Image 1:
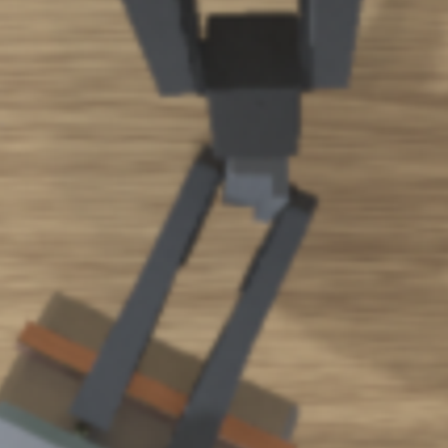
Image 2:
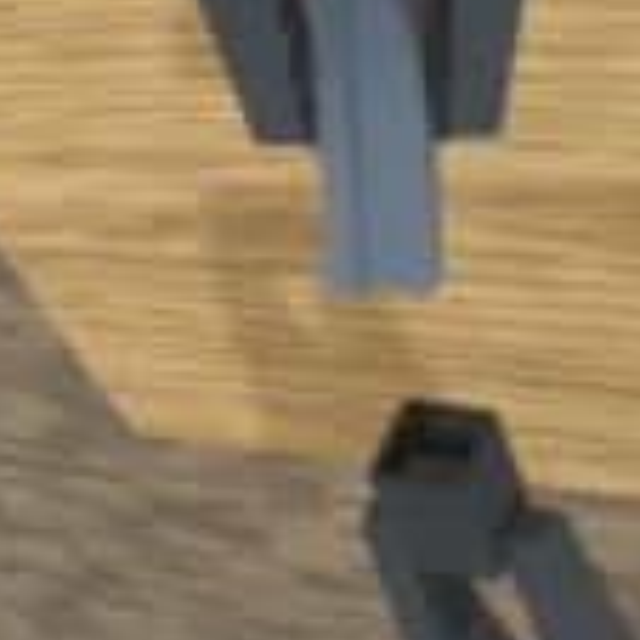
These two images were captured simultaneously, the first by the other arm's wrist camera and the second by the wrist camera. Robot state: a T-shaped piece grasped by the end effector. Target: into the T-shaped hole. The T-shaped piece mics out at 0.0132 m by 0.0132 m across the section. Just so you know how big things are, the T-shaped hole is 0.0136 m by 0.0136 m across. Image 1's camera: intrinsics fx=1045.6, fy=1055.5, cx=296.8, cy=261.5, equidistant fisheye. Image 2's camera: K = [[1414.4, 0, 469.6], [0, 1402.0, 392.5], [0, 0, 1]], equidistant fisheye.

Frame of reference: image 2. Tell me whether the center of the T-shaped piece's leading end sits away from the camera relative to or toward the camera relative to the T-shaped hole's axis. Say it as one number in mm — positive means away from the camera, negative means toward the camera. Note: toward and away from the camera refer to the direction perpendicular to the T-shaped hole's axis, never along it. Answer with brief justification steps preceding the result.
Image 2: tip at (393, 284), T-shaped hole at (431, 442)
Image 1: tip at (259, 167), T-shaped hole at (256, 121)
Let g be the gap along the axis, d the offset away from image 2's camera, and s the offset to the right in image 2
s ≈ 3.4 mm
In image 2 it looks 22.2 mm out along the axis: 0.67 g + 0.74 d - 0.01 s = 22.2
In image 1 it looks 9.9 mm out along the axis: 0.52 g - 0.65 d - 0.55 s = 9.9
Solving: g = 28.2 mm, d = 4.5 mm
=> 4.5
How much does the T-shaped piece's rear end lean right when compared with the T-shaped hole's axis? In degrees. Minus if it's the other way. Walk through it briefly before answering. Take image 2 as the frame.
Tip at (393, 284)
30 mm back along its center line: (382, 77)
If it were straight, that would be at (326, 116)
The difference has a component of 67.6 px right
At about 7.94 px/mm, that's 67.6 / 7.94 = 8.5 mm
Its rear end leans asin(8.5 / 30) = 16° that way, so its tip points left
=> 16
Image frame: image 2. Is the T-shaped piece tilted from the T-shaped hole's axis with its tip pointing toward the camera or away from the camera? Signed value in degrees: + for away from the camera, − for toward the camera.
-14
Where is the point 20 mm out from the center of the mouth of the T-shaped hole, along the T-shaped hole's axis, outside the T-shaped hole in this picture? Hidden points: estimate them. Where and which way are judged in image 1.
(258, 171)
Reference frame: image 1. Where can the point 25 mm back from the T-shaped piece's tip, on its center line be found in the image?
(252, 181)
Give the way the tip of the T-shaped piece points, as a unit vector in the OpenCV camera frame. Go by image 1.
[0.10, -0.05, -0.99]
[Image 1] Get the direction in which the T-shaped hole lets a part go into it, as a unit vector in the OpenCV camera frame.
[0.01, -0.40, -0.92]
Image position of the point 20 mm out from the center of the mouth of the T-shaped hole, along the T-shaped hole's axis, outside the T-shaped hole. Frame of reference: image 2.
(394, 353)
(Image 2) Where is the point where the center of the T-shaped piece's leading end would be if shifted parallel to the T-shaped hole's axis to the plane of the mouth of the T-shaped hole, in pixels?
(444, 414)
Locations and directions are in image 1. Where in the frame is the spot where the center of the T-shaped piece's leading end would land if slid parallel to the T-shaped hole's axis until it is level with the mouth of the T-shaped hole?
(255, 97)
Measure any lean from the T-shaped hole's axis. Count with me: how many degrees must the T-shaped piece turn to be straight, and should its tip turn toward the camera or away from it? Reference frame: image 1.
21 degrees, away from the camera.
